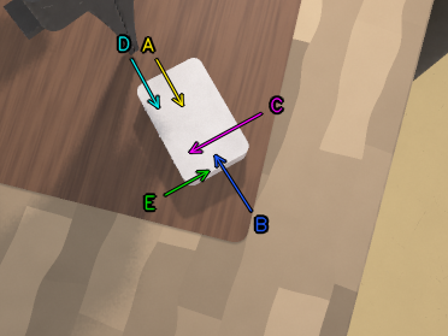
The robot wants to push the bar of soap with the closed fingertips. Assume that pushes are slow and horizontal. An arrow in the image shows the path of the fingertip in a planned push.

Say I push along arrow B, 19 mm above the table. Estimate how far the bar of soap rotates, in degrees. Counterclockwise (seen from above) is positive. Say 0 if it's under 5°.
0
